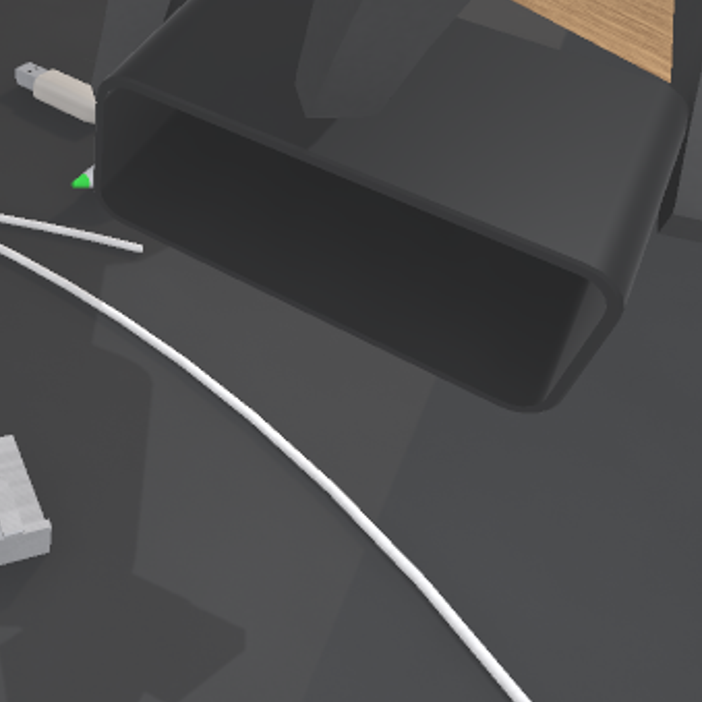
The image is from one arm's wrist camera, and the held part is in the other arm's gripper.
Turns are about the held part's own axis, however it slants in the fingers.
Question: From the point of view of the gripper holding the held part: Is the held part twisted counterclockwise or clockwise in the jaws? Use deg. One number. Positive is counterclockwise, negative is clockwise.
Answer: 5.3

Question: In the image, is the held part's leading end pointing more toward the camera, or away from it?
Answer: toward
